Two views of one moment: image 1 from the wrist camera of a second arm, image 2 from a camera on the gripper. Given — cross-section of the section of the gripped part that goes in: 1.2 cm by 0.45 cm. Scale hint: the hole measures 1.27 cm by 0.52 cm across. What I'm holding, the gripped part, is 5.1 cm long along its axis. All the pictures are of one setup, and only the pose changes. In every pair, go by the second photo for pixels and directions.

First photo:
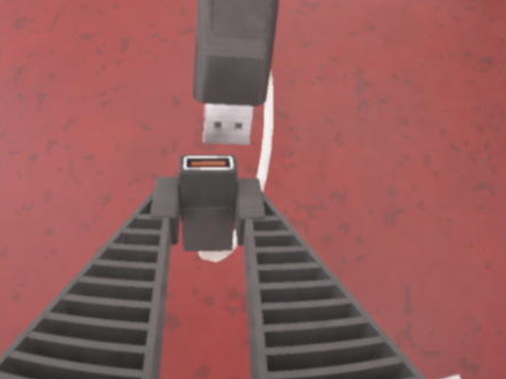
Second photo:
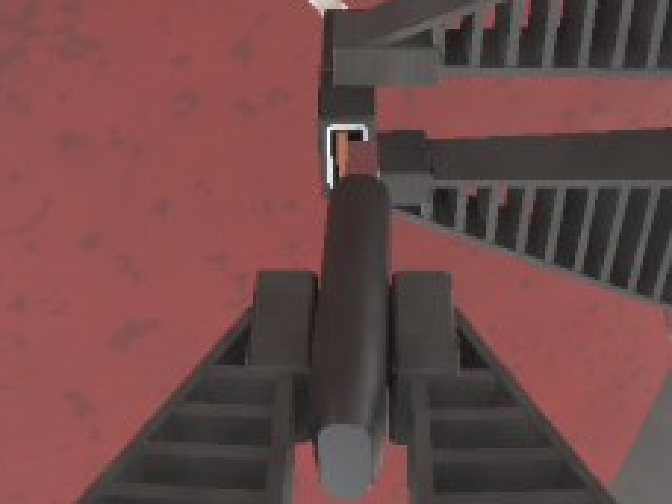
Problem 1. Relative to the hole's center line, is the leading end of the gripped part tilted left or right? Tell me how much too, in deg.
right, 2.0 degrees
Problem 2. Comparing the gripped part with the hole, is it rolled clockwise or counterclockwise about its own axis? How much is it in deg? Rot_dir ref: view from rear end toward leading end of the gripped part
clockwise, 0.4 degrees
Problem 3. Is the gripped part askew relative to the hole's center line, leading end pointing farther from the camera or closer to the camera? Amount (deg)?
farther, 3.2 degrees
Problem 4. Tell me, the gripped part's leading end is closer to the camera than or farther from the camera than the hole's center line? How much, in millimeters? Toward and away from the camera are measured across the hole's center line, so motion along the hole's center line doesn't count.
closer, 4.6 mm
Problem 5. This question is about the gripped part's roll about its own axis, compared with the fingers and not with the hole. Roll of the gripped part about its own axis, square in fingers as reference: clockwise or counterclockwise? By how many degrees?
counterclockwise, 1.7 degrees
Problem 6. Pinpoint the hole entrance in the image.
(348, 161)
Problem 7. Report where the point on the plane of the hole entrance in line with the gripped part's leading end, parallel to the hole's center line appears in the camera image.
(363, 137)

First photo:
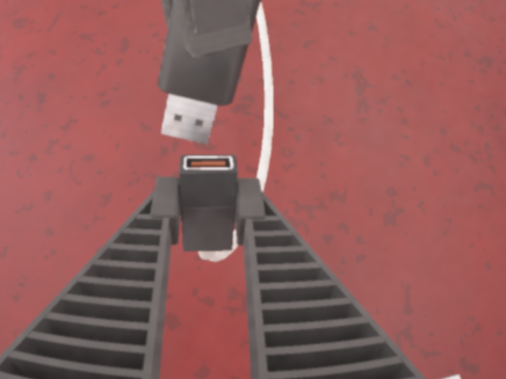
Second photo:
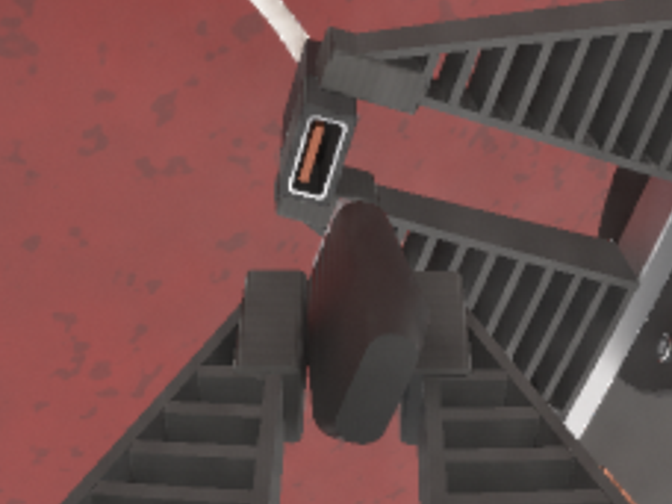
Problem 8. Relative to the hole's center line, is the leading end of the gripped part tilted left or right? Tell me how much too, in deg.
left, 3.2 degrees
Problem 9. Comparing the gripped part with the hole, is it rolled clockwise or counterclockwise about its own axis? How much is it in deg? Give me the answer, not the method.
clockwise, 6.0 degrees
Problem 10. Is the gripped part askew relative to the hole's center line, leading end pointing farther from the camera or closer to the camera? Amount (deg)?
farther, 12.0 degrees
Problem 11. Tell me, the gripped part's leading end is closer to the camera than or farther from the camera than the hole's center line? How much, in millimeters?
farther, 7.4 mm
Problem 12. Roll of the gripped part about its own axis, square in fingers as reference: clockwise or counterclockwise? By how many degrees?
clockwise, 21.1 degrees
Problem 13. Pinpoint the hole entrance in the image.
(316, 157)
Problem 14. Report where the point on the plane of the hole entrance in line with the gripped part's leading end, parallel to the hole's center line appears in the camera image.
(337, 199)

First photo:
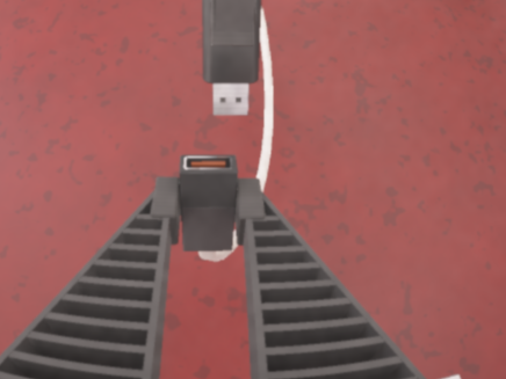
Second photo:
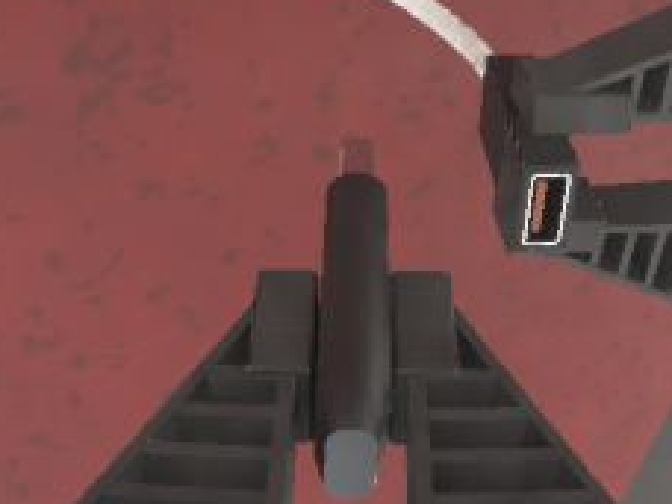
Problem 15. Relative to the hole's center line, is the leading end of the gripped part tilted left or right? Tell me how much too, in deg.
right, 3.7 degrees
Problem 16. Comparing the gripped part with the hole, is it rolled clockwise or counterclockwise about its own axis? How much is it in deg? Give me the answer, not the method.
clockwise, 2.1 degrees
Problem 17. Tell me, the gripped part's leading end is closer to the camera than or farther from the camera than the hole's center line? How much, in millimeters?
closer, 15.1 mm
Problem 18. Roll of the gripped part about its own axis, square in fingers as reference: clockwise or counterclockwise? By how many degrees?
clockwise, 2.1 degrees
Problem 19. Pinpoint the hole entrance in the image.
(546, 210)
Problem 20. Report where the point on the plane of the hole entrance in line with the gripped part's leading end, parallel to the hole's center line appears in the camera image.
(355, 170)

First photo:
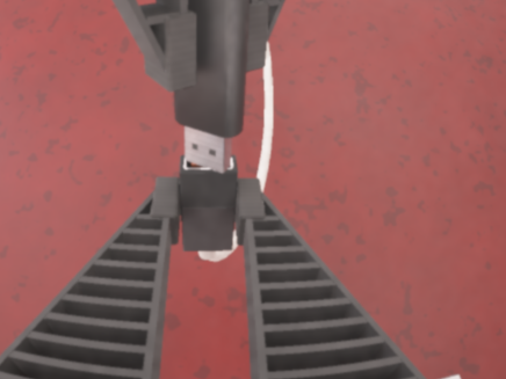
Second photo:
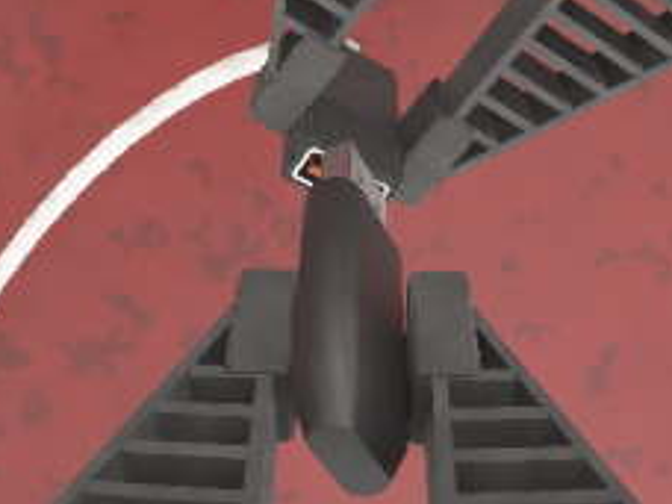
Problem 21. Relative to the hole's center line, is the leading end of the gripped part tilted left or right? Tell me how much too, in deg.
0.0 degrees
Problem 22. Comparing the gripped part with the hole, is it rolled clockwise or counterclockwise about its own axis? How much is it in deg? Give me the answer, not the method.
clockwise, 31.9 degrees
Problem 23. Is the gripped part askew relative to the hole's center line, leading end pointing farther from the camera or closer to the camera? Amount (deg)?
0.0 degrees
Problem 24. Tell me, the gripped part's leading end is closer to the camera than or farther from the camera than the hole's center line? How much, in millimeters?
closer, 2.8 mm
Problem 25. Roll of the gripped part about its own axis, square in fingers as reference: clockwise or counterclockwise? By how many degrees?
counterclockwise, 26.6 degrees
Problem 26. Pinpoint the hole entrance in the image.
(341, 181)
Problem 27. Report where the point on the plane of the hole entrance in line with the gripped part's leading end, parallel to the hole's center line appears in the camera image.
(355, 165)
